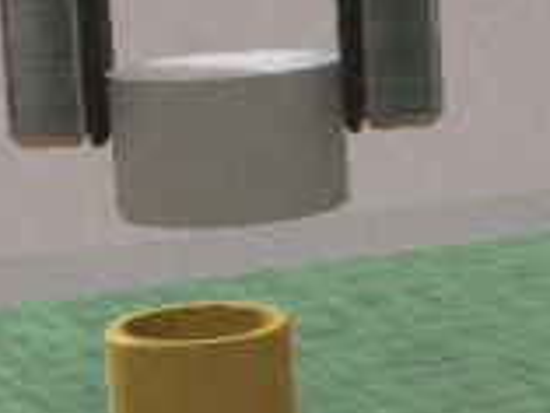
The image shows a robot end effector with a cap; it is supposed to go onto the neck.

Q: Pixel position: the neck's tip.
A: (197, 322)

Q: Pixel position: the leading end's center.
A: (233, 206)

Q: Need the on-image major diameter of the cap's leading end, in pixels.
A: 232

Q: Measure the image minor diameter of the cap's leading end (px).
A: 40

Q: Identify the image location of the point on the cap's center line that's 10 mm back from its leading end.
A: (227, 126)

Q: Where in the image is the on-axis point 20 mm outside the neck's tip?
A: (186, 166)

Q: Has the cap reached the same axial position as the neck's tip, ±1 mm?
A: no

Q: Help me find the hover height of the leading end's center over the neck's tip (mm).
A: 15.5

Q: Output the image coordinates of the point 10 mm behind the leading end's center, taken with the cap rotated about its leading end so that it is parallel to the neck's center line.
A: (228, 126)

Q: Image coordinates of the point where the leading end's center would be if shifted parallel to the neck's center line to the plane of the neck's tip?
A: (241, 329)

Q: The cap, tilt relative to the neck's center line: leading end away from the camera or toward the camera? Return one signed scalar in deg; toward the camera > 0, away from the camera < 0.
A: 0

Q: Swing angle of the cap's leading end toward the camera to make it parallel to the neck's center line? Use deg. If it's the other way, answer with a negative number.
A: 0

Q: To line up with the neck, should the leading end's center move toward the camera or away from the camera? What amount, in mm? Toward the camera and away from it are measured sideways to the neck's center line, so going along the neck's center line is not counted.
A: 5.3 mm away

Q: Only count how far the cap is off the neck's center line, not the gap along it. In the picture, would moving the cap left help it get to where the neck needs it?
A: Yes
